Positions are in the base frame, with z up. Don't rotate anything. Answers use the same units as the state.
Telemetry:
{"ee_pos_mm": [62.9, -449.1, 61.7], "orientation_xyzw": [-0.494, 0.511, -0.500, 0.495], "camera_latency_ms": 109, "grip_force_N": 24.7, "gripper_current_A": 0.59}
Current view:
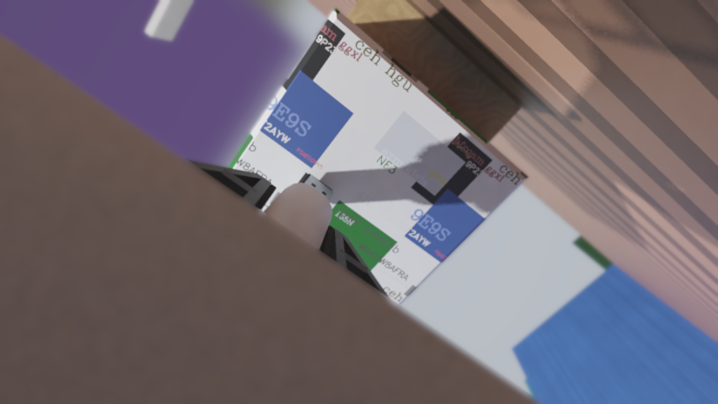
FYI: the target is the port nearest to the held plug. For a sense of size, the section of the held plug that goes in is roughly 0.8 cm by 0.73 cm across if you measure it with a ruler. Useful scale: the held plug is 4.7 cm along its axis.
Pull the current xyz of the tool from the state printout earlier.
[62.9, -449.1, 61.7]
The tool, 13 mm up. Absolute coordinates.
[62.9, -449.1, 74.7]
